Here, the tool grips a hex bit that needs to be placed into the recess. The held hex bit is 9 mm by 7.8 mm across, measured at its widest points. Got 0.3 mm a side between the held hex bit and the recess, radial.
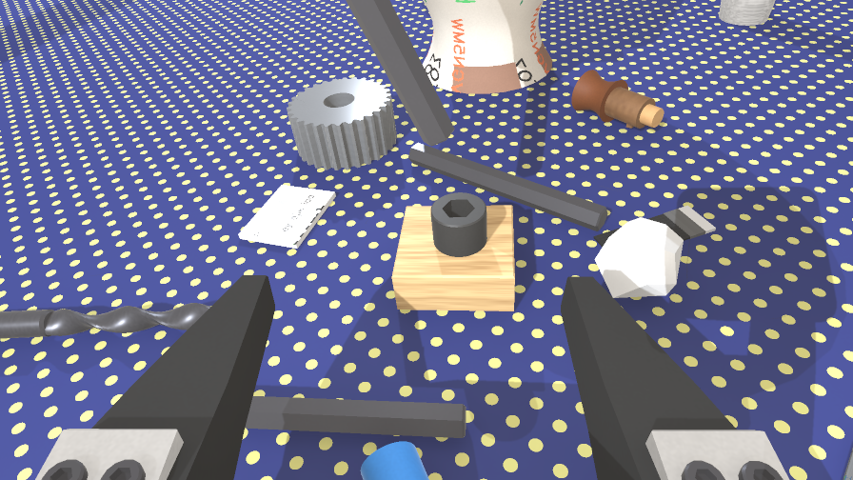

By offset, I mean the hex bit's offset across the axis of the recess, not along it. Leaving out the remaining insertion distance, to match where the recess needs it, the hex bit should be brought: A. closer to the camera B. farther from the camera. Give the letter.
B
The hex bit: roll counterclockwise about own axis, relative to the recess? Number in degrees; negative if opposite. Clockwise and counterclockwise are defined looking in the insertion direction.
3
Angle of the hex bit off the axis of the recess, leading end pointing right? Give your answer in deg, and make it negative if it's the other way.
21
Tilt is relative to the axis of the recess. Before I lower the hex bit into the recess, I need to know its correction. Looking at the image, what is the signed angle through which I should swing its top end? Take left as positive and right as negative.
-21°
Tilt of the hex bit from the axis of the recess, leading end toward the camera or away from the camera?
Toward
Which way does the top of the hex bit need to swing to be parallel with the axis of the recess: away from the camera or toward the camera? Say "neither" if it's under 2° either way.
Toward
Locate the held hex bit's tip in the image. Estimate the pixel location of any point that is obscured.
(439, 136)
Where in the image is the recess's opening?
(458, 208)
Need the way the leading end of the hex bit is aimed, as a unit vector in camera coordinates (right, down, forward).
[0.44, 0.71, 0.55]
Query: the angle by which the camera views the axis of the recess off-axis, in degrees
52
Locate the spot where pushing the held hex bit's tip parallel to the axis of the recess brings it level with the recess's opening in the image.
(445, 212)
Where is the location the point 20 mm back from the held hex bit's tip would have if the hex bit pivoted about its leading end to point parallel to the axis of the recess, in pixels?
(433, 62)
